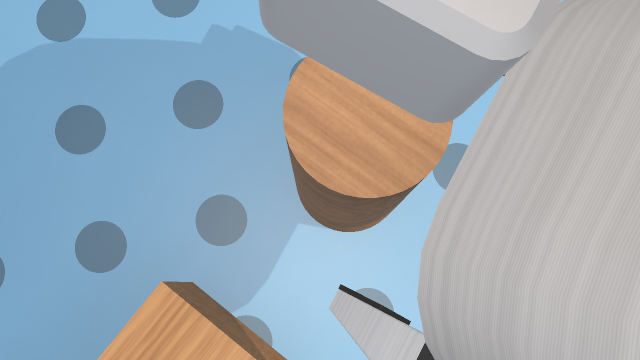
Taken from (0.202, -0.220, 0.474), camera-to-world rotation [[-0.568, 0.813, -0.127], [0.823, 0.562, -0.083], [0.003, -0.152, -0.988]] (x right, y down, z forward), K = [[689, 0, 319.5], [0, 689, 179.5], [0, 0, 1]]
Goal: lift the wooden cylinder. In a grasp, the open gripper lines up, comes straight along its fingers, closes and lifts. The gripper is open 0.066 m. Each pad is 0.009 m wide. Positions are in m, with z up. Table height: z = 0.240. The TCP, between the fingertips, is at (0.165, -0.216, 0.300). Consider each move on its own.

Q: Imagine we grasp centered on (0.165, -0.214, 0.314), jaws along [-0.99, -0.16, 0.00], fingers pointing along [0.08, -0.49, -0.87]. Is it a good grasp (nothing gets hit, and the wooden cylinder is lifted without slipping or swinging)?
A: No

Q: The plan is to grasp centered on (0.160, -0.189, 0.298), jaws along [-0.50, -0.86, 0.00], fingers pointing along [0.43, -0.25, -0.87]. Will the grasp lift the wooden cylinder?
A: No.

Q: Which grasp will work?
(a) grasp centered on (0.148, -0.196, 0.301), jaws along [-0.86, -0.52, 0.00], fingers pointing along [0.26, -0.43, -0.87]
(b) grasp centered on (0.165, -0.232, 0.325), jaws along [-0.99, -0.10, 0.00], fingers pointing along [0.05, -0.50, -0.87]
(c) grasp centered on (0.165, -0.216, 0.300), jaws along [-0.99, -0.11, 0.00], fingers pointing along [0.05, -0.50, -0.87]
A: (b)

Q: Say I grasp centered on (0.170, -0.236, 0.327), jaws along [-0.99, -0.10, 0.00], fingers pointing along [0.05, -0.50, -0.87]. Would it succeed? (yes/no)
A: yes

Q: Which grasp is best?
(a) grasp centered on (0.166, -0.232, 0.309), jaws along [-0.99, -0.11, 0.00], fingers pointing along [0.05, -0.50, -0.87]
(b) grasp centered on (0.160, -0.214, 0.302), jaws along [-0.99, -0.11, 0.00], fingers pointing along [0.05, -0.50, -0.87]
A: (a)

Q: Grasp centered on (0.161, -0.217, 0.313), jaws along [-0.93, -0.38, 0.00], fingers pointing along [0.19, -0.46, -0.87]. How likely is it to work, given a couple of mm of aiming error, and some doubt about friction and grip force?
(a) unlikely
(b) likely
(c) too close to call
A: a
